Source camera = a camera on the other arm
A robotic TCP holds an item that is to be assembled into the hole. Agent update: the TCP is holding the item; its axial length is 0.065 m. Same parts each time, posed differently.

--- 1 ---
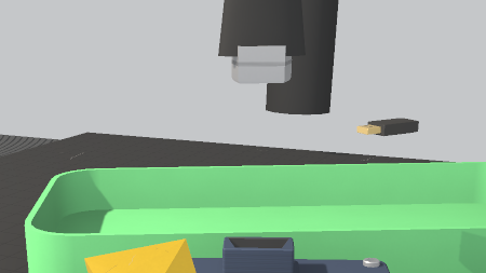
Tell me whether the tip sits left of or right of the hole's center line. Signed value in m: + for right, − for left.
0.0000
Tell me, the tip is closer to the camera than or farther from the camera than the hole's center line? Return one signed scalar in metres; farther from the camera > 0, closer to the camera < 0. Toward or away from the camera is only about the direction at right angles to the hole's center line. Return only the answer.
0.0000
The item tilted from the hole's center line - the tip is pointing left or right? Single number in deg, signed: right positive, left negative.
0
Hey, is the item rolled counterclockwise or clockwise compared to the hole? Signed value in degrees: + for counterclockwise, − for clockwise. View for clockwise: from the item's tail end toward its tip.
0
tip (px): [261, 81]
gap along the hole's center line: 0.0513 m

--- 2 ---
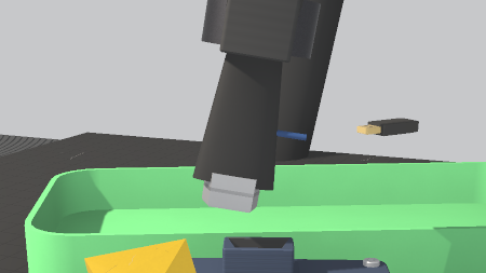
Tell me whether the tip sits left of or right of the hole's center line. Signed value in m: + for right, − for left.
-0.0097
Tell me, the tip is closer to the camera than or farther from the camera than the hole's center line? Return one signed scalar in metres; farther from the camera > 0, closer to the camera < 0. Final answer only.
0.0005
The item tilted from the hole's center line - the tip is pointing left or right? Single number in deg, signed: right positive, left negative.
-9
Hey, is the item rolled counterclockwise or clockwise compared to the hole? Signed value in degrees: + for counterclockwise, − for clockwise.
2
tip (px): [229, 206]
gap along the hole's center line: 0.0119 m

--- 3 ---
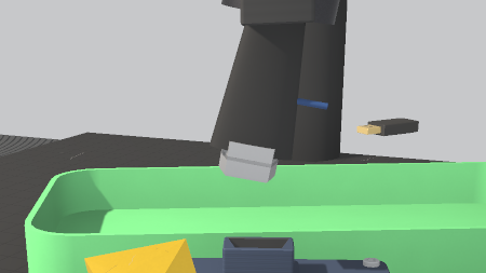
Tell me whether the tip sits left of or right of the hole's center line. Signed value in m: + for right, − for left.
-0.0043
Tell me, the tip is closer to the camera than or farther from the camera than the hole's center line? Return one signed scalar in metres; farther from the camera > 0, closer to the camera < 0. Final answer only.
-0.0011
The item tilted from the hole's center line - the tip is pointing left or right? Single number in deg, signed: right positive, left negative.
-10
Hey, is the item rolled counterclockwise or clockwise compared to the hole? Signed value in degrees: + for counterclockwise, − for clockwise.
0
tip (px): [246, 176]
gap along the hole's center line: 0.0224 m

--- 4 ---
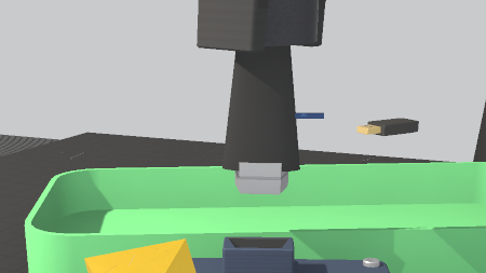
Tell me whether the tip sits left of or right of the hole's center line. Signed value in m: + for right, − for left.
0.0004
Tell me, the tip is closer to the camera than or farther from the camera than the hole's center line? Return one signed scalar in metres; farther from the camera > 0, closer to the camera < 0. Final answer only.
0.0179
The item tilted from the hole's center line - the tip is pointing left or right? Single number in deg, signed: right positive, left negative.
0
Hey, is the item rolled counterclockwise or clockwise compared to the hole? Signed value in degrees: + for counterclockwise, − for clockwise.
-3
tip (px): [260, 190]
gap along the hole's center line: 0.0131 m

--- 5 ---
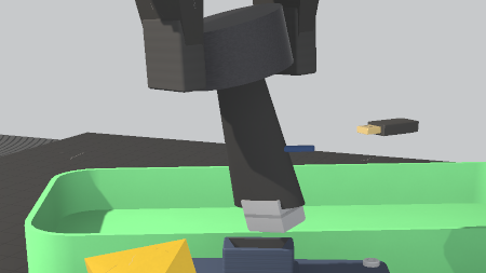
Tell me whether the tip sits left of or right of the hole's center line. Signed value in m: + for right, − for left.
0.0049
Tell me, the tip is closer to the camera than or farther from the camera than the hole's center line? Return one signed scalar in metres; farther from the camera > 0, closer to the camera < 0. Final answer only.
-0.0050
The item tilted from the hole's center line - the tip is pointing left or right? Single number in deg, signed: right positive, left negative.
14
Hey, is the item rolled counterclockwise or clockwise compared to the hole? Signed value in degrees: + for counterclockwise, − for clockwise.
-34
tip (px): [274, 225]
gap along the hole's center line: 0.0072 m

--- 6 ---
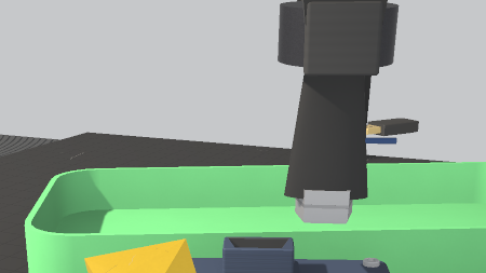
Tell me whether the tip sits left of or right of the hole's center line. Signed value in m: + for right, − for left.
0.0208
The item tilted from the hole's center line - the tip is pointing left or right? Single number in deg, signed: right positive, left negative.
-1
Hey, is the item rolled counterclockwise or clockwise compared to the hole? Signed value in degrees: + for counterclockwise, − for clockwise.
0
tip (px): [324, 218]
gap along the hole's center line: 0.0085 m

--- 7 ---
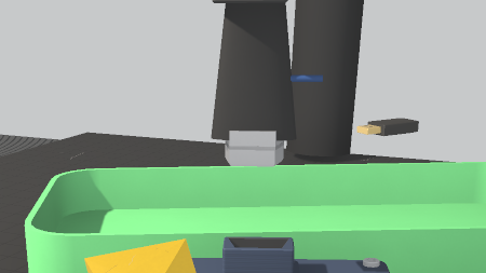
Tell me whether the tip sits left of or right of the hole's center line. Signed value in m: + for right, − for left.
-0.0021
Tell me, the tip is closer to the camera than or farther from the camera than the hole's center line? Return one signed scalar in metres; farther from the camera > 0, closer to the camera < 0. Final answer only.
-0.0044
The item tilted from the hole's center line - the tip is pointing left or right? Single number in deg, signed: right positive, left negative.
0
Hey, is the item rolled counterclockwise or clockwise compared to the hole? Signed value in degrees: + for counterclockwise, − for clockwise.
-3
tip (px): [253, 163]
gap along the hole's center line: 0.0271 m

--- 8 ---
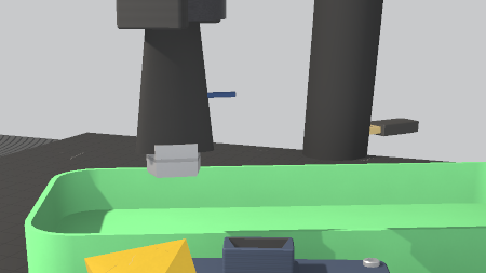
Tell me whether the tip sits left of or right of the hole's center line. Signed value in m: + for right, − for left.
-0.0274
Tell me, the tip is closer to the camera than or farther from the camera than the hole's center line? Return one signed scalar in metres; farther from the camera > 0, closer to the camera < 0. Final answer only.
0.0134
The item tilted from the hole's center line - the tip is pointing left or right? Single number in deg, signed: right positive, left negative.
0
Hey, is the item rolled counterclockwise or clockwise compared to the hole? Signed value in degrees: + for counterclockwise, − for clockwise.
13
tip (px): [175, 174]
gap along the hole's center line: 0.0199 m
